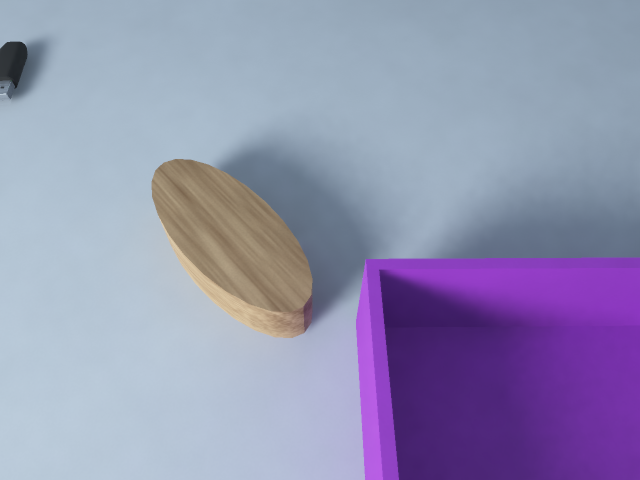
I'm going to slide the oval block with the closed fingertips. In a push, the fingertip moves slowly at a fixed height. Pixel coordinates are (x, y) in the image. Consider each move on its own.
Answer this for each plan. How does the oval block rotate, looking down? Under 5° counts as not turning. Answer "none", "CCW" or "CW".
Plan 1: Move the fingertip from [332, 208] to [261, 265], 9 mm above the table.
CW
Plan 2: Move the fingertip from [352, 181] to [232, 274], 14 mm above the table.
CW
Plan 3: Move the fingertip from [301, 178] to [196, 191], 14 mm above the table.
CCW
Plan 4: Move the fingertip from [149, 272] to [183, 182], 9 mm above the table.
CW
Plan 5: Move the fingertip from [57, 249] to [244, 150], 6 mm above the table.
CW
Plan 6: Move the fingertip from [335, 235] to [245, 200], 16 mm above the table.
CCW
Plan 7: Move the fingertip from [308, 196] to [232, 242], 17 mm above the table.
CW
